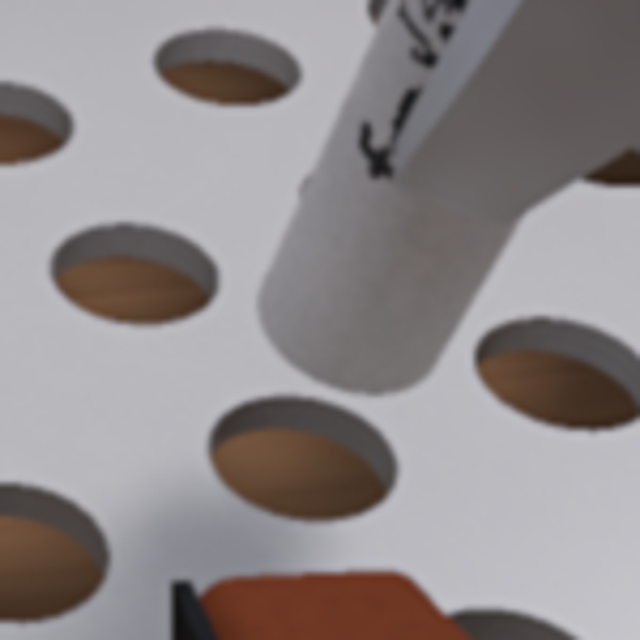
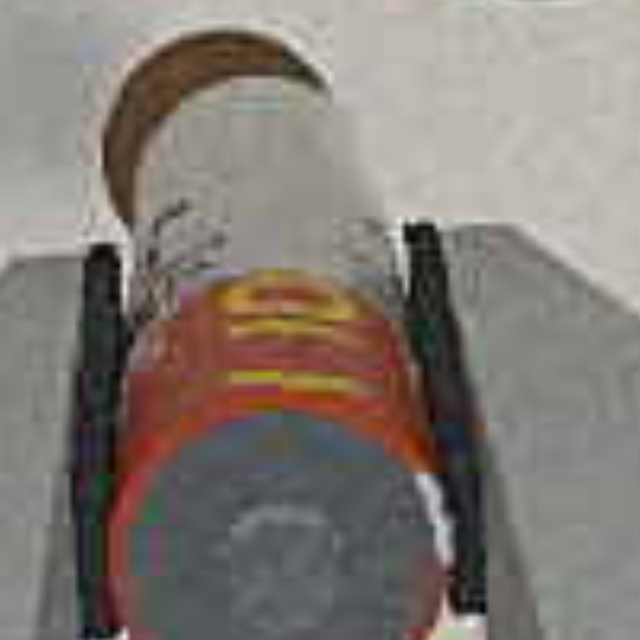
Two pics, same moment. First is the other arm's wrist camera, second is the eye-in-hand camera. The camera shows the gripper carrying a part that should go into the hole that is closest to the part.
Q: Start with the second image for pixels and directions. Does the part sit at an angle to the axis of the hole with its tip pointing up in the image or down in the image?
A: up
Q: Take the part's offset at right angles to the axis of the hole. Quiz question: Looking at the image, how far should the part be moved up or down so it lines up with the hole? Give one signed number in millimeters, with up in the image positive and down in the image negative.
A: +0.9 mm
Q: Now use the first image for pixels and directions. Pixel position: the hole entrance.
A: (302, 456)
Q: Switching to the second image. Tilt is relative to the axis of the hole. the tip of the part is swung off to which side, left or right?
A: right
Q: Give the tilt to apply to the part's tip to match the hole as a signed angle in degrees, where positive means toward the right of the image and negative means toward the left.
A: -7°
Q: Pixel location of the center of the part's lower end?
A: (259, 194)
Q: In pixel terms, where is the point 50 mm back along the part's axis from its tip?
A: (281, 561)
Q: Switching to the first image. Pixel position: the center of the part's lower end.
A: (347, 326)
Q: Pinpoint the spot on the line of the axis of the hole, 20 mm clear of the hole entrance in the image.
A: (354, 249)
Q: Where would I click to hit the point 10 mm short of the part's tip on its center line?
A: (396, 230)
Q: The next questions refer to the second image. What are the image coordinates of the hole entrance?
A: (223, 151)
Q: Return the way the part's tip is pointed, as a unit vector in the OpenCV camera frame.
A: [-0.06, -0.13, 0.99]
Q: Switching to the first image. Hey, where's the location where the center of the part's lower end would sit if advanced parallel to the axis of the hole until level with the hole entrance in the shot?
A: (314, 455)
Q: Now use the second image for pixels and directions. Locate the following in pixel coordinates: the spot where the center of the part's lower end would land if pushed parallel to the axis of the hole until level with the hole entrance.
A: (229, 165)
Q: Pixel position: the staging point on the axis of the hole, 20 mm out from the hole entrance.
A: (270, 196)
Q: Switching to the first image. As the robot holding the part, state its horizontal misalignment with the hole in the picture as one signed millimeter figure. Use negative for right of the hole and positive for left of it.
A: -0.9 mm
